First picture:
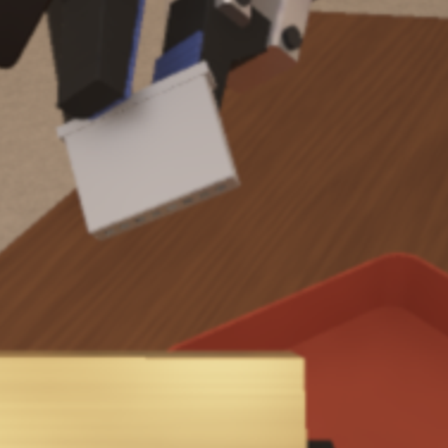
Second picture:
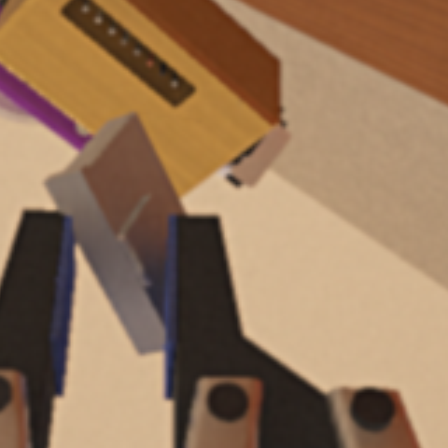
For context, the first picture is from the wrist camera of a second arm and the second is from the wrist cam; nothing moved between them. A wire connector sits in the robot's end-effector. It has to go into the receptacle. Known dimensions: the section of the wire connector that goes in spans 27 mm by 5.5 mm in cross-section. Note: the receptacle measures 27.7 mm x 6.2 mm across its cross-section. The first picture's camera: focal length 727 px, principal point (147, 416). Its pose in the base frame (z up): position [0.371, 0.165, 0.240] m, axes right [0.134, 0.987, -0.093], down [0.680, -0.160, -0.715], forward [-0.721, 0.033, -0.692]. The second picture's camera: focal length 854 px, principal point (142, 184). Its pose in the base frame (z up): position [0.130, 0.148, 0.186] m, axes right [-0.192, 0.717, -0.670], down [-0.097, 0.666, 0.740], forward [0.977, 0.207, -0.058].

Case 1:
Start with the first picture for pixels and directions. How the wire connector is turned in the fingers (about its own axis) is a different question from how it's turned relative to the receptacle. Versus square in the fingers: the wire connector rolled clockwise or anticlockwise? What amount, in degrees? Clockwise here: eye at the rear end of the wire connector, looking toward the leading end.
Anticlockwise, 29°
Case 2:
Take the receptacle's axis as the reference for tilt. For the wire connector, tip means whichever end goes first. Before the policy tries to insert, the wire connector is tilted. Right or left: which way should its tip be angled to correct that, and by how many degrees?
Left, 15 degrees
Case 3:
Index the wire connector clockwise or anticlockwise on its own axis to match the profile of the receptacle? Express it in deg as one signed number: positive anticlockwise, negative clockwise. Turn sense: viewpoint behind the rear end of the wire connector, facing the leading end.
19
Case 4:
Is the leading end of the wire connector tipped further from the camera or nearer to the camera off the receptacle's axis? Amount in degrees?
Further, 1°
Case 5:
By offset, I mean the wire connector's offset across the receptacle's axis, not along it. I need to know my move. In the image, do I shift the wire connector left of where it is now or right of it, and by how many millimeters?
Left of it, 11 mm
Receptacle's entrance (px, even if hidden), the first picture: (98, 378)
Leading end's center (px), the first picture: (163, 210)
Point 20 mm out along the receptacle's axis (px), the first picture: (100, 263)
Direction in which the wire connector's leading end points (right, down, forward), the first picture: [0.25, 0.96, -0.13]
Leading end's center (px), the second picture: (160, 193)
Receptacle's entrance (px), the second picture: (129, 51)
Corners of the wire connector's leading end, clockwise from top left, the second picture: (105, 120), (136, 110), (212, 262), (181, 269)
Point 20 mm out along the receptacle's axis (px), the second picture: (112, 116)
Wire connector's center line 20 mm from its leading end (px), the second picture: (112, 265)
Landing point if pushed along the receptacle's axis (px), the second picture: (178, 86)
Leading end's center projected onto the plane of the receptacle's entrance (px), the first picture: (163, 380)
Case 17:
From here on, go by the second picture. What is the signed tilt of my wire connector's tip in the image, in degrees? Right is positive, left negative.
14°
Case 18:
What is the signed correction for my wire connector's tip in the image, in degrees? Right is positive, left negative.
-14°
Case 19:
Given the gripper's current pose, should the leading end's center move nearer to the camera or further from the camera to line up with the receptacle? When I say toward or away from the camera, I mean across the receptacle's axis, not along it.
Nearer
